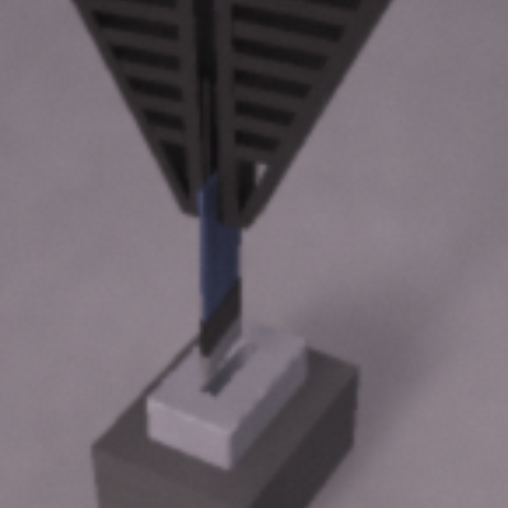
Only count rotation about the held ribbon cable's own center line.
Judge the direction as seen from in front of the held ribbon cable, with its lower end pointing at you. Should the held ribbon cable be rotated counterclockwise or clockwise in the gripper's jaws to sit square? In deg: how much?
0 deg
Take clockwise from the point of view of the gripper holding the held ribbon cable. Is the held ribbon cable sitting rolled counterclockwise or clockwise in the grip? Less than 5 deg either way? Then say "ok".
ok
